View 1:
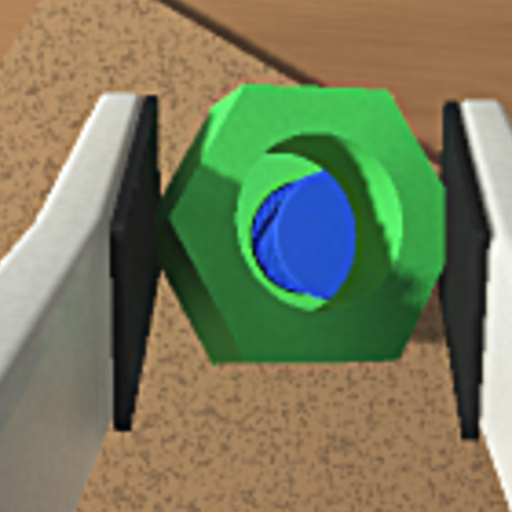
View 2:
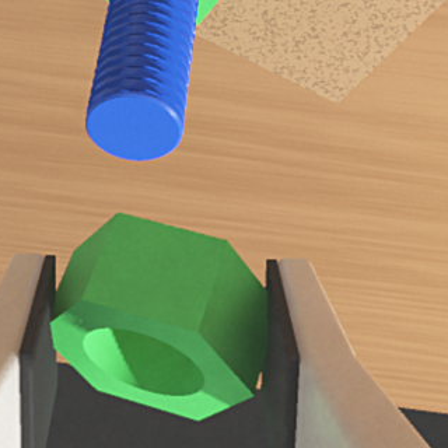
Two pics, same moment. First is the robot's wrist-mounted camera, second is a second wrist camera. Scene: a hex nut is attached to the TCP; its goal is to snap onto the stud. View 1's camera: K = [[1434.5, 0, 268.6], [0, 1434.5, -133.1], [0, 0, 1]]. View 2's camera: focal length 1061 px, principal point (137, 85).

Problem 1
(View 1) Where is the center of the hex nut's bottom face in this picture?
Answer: (280, 233)
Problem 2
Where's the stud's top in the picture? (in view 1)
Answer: (336, 234)
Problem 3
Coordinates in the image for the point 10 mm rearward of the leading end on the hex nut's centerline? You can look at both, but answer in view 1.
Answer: (309, 223)
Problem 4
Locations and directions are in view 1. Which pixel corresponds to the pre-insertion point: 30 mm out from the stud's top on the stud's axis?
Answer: (369, 232)
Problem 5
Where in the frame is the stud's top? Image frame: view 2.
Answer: (133, 129)
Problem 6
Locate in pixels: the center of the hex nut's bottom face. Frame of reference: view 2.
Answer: (174, 275)
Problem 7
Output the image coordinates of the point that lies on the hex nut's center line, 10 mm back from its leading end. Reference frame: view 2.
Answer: (151, 339)
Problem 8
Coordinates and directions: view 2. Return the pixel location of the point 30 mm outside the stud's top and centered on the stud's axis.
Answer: (106, 290)
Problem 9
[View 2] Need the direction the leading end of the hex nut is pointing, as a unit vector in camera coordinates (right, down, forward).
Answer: [0.32, -0.73, 0.60]
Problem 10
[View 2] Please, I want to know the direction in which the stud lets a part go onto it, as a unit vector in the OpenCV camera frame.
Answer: [0.12, -0.70, 0.70]
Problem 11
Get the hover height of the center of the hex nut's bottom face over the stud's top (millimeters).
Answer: 26.7
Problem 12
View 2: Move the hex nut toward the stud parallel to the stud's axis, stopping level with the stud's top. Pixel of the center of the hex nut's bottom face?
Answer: (190, 133)
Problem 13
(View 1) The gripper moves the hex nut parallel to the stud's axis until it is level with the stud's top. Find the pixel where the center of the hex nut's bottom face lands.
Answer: (263, 235)
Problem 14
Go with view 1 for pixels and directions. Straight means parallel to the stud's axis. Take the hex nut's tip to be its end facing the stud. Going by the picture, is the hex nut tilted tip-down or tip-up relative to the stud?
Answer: tip-down
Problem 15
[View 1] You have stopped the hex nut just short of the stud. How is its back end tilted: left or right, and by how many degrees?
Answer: Right, 12°
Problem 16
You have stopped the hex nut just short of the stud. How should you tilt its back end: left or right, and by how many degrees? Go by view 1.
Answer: Left, 12°
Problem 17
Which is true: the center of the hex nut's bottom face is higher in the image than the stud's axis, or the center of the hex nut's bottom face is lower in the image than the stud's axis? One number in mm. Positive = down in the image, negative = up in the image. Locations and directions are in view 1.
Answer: 0.1
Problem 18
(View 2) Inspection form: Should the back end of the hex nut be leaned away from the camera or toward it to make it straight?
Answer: The back end should be leaned 6° toward the camera.
